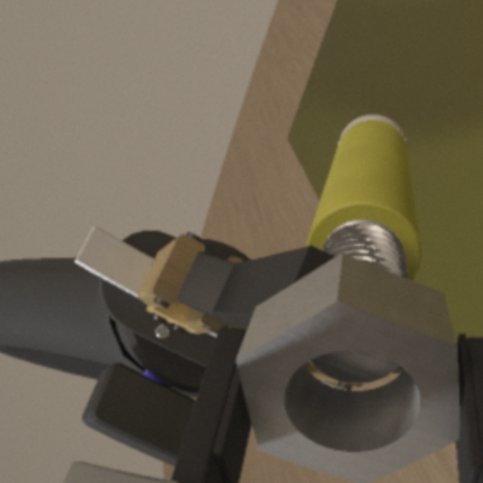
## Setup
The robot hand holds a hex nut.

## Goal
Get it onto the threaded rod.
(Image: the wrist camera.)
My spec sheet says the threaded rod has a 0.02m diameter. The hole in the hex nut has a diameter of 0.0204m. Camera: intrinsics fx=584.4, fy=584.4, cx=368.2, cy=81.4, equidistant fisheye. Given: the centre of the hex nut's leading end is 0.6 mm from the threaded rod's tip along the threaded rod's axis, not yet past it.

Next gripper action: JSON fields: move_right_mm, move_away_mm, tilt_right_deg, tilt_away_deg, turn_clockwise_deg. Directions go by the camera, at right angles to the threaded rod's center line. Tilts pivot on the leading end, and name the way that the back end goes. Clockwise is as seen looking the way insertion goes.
{"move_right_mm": 0.0, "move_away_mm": 0.0, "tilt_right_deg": -1, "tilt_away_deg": 1, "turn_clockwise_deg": 0}
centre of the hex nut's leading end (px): [354, 345]
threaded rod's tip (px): [355, 343]
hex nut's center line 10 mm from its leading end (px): [353, 378]
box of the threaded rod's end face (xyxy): [303, 300, 406, 383]
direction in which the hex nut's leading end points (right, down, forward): [0.01, -0.12, 0.99]
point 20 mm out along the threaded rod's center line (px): [348, 415]
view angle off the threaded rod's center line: 34°
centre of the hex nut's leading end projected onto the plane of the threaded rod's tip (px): [355, 343]
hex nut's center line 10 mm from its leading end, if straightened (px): [351, 379]
